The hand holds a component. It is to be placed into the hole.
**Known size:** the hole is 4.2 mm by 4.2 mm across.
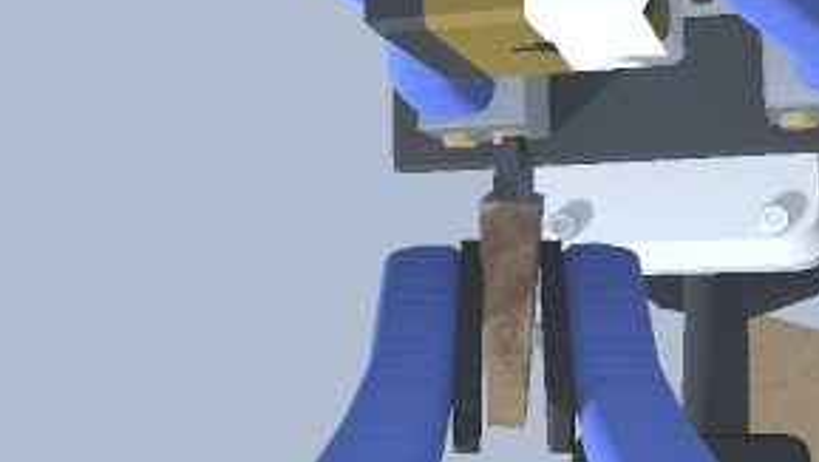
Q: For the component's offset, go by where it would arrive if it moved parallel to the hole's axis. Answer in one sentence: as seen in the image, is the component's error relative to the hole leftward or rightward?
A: Its error is leftward.
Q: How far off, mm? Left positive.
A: 2.1 mm
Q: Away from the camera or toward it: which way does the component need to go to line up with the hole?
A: toward
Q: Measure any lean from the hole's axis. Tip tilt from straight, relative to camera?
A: 14° toward the camera.
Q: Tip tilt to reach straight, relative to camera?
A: 14° away from the camera.
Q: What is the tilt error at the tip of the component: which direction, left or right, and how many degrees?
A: Right, 2°
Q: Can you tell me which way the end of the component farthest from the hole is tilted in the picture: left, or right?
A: Left
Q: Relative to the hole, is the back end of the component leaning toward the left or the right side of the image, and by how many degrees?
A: Toward the left side, 2 degrees
